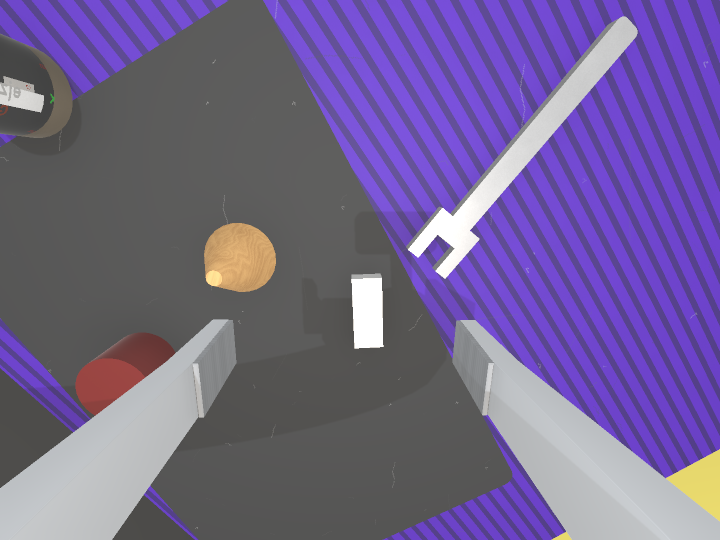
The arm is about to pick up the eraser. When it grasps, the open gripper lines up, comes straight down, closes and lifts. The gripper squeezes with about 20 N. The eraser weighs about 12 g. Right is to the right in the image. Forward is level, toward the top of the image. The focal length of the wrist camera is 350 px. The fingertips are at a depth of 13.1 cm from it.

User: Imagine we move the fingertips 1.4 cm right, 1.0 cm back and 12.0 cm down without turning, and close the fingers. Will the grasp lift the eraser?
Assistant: No.

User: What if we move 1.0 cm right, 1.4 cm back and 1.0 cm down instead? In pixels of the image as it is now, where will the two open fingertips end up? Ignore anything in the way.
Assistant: [269, 360] and [467, 360]

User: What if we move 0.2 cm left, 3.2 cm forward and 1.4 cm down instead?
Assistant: [232, 249] and [442, 251]
